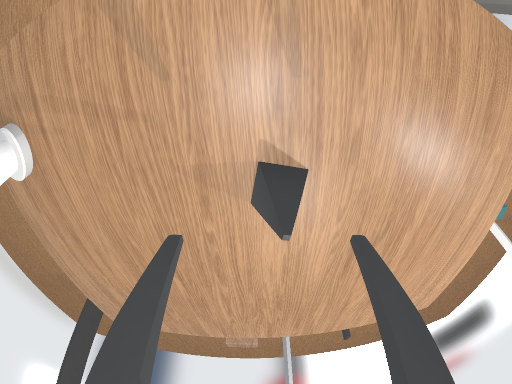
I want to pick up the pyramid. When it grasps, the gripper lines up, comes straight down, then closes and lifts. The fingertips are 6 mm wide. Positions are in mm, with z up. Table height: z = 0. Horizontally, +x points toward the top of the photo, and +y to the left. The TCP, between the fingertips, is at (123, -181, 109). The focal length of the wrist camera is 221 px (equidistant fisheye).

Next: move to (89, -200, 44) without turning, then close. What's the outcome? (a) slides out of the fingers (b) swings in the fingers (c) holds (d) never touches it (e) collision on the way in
c
